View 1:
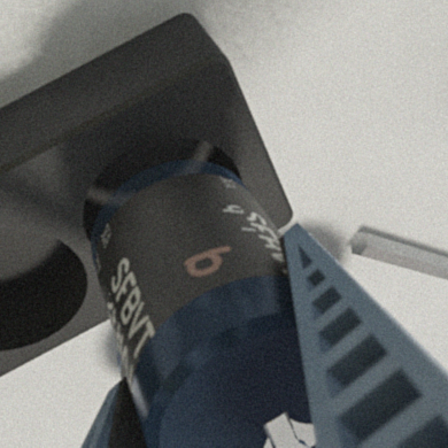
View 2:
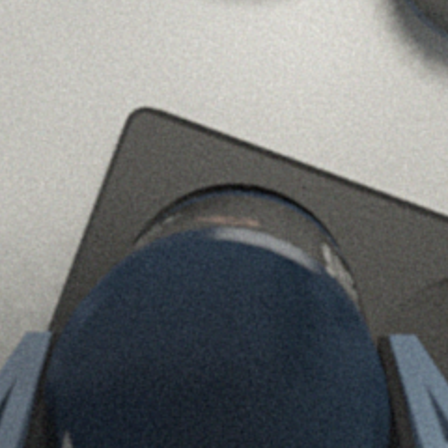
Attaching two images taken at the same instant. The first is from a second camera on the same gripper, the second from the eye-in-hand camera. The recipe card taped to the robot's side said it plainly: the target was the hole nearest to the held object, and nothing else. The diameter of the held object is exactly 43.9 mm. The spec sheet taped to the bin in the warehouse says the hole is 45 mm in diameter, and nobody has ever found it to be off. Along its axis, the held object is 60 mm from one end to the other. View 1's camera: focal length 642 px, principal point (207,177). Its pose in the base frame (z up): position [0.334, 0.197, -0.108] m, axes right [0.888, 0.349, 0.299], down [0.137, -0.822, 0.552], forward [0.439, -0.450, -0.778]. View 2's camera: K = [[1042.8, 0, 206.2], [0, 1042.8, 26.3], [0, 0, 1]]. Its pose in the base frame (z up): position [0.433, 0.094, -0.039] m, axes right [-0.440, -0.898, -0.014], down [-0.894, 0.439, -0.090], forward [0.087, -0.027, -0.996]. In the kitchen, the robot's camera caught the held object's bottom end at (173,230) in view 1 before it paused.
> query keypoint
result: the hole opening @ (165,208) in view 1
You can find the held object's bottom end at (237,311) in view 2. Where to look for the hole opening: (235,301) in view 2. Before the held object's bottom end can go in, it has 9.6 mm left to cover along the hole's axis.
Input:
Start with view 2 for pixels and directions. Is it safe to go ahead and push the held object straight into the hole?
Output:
No. Swing the held object's tail end 4° right and 2° up in the image, pivoting on its leading end. Then guide it straight in.
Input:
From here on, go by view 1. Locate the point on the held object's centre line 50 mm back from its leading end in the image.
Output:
(243,371)
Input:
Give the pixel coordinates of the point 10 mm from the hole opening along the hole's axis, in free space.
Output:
(175,231)
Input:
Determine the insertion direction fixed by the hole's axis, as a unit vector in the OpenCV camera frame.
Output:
[-0.30, -0.55, 0.78]
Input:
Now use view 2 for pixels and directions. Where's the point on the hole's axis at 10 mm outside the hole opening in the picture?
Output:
(235,310)
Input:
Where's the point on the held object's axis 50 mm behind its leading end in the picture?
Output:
(218,394)
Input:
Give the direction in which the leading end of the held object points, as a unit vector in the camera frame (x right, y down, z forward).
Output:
[0.08, 0.05, 1.00]
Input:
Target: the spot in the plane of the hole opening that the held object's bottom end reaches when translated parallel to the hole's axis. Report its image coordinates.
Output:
(236,302)
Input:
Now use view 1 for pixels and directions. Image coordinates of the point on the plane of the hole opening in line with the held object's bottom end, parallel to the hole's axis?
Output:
(164,208)
